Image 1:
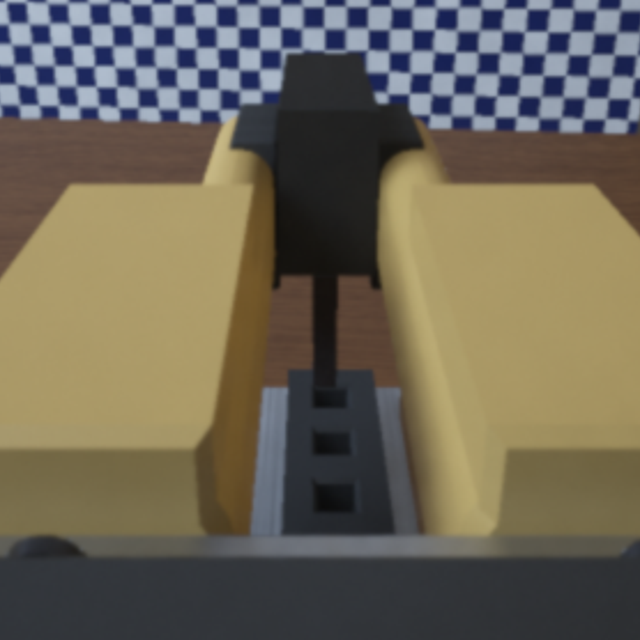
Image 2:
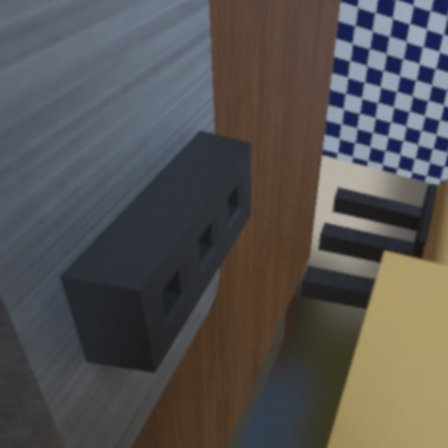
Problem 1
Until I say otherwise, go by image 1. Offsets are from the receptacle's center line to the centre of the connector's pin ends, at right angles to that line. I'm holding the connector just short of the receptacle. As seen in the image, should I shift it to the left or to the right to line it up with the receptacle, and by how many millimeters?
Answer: To the right, 2.0 mm
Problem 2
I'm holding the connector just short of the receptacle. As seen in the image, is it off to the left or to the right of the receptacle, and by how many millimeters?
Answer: To the left, 2.0 mm
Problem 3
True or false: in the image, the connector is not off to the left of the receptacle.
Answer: False
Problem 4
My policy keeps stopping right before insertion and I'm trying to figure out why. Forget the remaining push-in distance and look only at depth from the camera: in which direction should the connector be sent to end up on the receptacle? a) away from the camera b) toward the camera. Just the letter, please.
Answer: b
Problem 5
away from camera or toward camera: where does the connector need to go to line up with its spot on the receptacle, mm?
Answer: toward camera, 5.9 mm
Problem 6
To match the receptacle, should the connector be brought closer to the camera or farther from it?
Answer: Closer
